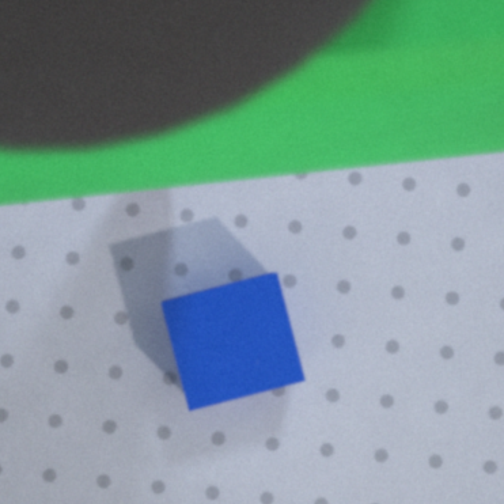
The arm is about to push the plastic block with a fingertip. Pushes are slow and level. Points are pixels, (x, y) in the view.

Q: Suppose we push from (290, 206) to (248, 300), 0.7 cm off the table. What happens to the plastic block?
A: It slides, and turns clockwise by about 10° (seen from above).
